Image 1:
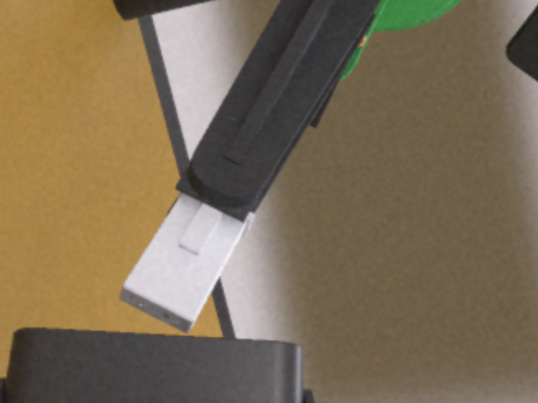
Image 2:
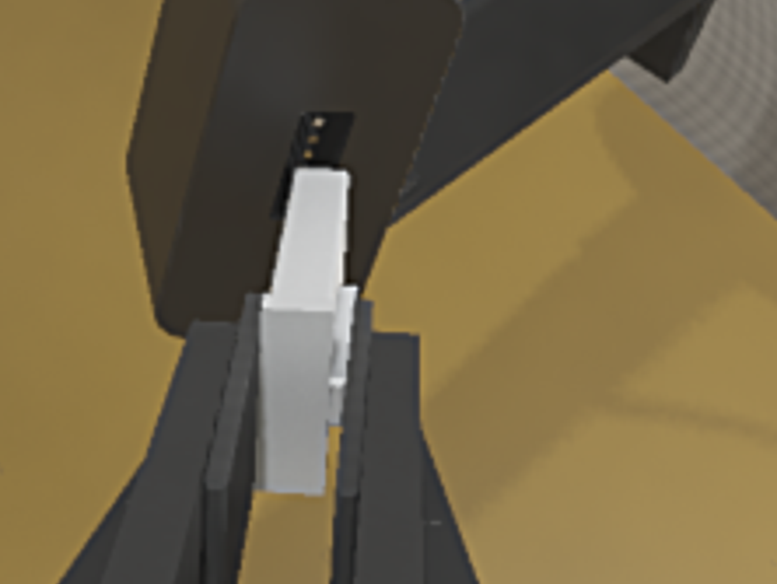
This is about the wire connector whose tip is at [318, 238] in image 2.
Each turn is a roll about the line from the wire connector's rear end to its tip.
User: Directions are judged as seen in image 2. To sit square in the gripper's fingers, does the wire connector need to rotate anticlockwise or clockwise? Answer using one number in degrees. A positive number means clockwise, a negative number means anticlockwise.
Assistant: 0
